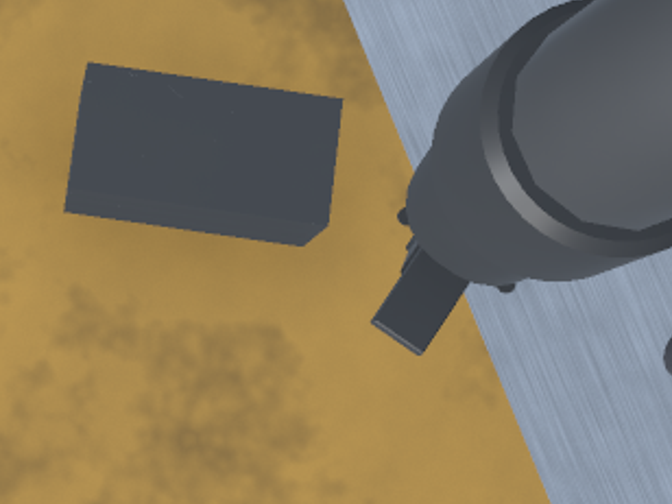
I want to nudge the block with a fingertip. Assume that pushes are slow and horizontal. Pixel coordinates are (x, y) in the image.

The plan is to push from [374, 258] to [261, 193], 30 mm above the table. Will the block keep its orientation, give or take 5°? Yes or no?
Yes
